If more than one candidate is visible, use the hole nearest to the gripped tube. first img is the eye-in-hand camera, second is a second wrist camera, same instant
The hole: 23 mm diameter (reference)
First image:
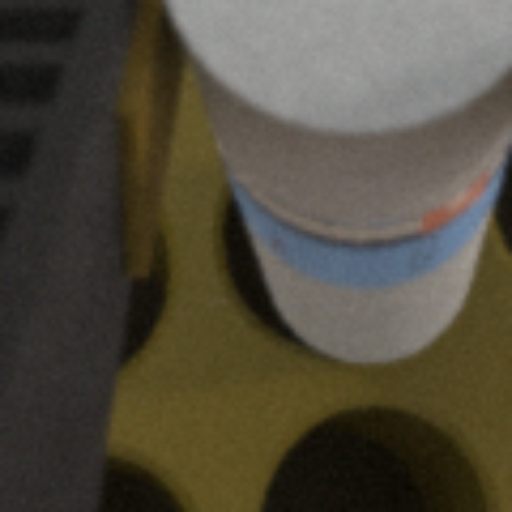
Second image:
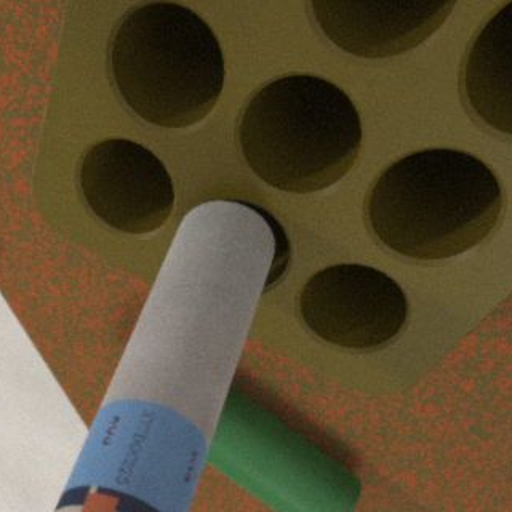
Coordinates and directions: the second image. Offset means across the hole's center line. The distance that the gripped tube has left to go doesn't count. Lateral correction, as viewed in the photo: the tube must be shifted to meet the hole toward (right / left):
Right

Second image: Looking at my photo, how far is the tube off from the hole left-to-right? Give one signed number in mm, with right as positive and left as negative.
-3 mm

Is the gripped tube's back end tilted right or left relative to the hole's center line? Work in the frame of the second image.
right

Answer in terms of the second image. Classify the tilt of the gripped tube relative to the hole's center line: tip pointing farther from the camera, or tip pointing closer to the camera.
closer

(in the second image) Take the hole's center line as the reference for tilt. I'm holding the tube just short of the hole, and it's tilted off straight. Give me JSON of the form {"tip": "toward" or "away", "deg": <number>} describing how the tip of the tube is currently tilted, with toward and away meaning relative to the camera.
{"tip": "toward", "deg": 2}

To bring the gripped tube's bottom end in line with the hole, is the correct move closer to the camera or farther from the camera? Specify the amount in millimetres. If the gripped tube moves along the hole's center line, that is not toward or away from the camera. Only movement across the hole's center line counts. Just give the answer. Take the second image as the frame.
farther, 3 mm
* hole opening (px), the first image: (333, 231)
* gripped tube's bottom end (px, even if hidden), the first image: (369, 253)
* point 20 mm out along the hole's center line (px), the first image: (351, 201)
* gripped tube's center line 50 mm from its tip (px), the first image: (366, 157)
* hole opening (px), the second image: (236, 250)
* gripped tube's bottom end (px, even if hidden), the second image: (226, 240)
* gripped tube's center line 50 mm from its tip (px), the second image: (158, 415)
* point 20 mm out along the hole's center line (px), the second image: (206, 306)
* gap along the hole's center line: 2 mm
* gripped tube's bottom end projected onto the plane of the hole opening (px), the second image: (230, 234)
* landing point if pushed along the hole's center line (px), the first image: (366, 256)
